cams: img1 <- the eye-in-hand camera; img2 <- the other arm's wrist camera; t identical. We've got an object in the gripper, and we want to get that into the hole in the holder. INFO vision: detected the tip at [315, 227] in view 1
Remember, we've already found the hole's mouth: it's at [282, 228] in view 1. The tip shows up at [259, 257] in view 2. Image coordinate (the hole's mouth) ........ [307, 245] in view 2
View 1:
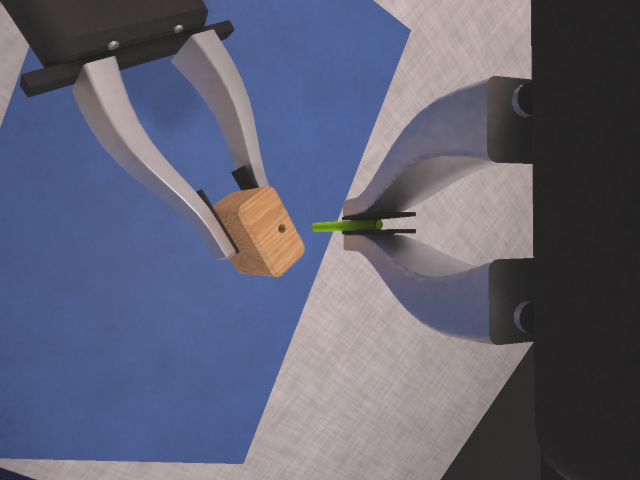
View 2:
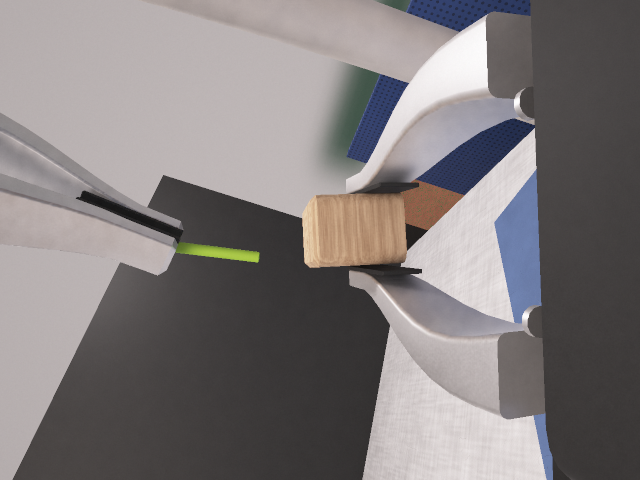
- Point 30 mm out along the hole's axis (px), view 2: [230, 248]
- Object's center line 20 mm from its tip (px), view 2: [207, 251]
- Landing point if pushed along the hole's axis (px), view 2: [307, 255]
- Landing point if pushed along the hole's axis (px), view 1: [289, 228]

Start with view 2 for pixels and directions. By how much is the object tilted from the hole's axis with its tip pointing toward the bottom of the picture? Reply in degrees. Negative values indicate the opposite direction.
9.8

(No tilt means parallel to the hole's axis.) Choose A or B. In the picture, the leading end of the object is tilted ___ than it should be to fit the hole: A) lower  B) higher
A

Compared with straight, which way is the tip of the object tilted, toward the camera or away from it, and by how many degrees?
Away from the camera, 5.5°

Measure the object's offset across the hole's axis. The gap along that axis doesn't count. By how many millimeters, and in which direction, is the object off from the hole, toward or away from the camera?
2.2 mm away from the camera
